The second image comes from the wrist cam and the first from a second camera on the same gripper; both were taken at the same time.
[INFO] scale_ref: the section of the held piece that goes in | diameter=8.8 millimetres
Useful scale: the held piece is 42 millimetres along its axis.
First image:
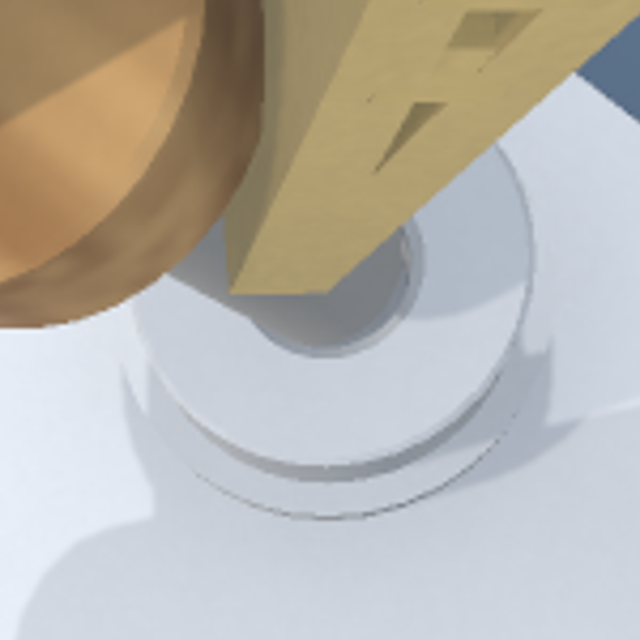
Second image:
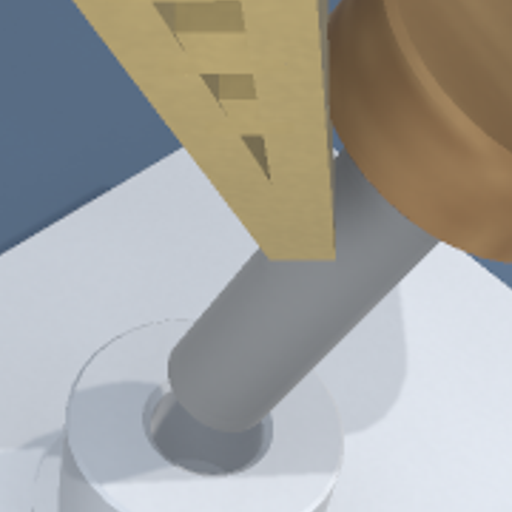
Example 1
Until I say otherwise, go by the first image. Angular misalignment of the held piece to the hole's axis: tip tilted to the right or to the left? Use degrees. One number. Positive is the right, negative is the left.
19
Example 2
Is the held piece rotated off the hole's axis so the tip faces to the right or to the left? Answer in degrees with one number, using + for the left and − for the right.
-19
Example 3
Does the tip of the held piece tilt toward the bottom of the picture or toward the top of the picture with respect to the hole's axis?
Down
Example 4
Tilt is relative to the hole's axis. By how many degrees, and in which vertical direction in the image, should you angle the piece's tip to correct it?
4° up
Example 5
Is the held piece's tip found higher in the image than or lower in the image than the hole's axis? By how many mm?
Lower, 0.8 mm
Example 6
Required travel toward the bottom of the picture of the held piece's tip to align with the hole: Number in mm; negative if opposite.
-0.8
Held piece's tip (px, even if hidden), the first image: (327, 267)
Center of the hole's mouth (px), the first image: (328, 264)
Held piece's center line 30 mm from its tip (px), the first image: (88, 113)
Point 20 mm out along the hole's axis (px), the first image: (322, 191)
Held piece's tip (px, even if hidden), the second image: (215, 386)
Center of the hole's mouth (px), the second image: (208, 422)
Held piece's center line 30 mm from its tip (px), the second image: (422, 162)
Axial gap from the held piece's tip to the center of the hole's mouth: 3.7 mm
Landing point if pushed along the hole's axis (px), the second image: (209, 414)
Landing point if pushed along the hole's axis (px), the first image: (328, 278)
